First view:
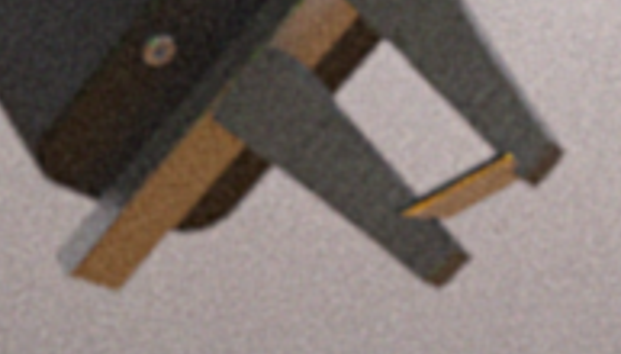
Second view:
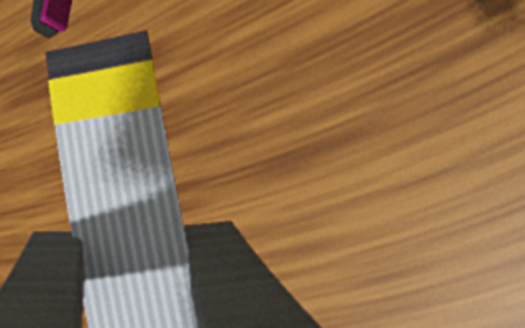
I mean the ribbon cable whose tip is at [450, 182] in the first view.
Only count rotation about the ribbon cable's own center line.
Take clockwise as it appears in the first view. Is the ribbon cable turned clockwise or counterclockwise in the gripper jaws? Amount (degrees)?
Clockwise, 18 degrees
